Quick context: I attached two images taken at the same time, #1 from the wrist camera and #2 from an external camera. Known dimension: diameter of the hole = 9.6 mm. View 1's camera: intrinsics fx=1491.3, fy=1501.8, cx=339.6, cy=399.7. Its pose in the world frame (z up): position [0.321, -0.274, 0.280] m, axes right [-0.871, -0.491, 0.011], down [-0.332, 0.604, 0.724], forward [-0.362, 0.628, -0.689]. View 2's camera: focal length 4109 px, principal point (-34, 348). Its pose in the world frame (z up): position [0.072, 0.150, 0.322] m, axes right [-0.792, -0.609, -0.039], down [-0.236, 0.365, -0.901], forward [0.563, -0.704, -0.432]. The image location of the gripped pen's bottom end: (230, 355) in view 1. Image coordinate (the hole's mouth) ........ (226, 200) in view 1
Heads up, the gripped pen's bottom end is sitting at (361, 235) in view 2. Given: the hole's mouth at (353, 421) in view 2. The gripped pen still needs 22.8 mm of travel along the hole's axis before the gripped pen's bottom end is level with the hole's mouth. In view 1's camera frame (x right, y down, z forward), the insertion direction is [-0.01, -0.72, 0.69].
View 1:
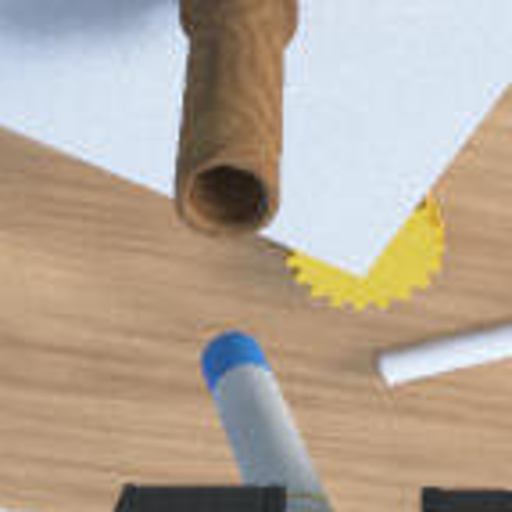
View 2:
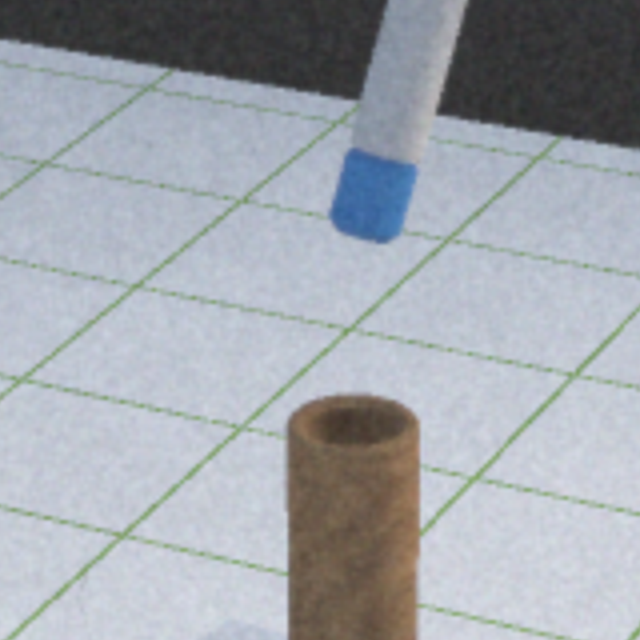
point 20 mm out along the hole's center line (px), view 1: (219, 310)
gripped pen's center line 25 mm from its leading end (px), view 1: (278, 473)
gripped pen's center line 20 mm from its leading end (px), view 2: (416, 39)
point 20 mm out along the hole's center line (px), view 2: (353, 242)
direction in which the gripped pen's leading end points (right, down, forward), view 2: [-0.24, 0.94, 0.22]
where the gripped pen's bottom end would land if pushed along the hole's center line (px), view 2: (361, 442)
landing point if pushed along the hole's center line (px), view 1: (237, 228)
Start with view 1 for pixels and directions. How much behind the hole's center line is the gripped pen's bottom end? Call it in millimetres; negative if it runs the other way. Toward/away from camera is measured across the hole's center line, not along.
+4.5
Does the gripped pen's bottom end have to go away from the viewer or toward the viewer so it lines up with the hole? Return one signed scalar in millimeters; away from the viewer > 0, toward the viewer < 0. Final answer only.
-4.5
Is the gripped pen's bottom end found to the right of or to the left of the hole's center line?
right
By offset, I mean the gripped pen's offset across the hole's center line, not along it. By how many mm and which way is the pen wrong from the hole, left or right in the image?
1.5 mm right
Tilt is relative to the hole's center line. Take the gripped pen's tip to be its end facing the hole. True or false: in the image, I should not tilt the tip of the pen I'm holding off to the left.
True
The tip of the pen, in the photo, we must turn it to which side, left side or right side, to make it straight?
right
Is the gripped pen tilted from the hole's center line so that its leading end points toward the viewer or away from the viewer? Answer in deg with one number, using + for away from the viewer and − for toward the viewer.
+16
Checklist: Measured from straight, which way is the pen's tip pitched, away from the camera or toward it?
The tip is pitched 16° away from the camera.
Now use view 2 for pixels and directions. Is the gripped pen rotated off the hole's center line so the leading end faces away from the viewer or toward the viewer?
toward
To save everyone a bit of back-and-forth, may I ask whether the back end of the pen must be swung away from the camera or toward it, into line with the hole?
Toward
